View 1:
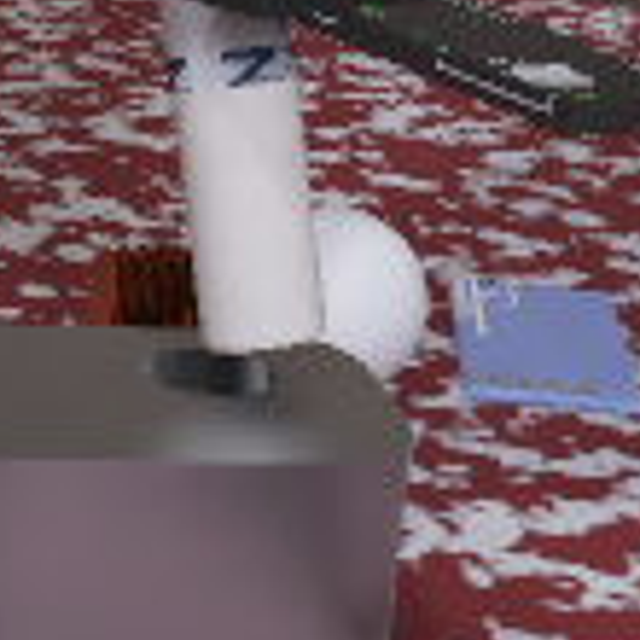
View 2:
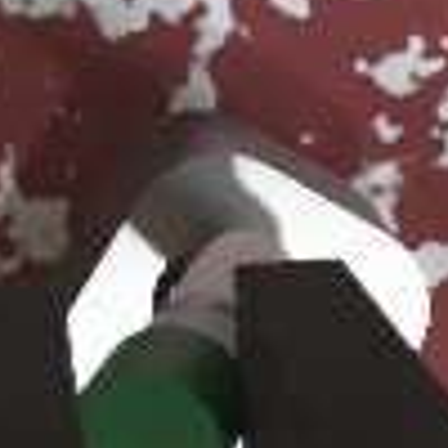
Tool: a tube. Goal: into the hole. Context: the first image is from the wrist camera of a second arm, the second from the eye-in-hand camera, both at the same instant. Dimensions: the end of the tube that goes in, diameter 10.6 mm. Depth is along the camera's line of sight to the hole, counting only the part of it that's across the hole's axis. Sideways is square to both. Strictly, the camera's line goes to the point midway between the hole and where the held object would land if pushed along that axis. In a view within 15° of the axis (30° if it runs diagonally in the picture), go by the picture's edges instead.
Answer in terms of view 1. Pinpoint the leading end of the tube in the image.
(266, 343)

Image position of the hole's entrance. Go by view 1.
(208, 371)

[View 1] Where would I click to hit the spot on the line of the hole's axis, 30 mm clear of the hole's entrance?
(242, 25)

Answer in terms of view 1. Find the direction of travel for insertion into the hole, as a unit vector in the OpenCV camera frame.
[-0.10, 0.96, 0.26]

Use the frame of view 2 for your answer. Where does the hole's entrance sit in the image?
(209, 301)

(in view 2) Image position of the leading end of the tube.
(248, 280)

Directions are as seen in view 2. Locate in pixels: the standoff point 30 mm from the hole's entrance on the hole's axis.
(250, 410)

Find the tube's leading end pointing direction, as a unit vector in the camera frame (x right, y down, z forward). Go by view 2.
[0.21, -0.26, 0.94]

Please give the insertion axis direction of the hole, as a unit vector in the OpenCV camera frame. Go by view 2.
[-0.10, -0.26, 0.96]

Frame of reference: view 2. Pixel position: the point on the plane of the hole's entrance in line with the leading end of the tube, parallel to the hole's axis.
(244, 271)

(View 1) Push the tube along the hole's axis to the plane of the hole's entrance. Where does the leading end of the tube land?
(262, 377)

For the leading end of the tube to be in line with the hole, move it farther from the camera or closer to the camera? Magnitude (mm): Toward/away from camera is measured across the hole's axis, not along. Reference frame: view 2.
1.6 mm farther

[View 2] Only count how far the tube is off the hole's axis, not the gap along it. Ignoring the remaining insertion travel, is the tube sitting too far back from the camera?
No.

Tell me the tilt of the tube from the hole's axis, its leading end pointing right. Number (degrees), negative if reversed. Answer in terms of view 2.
17

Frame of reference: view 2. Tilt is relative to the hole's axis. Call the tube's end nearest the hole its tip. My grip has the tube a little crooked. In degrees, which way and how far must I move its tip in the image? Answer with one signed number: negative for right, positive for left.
17°
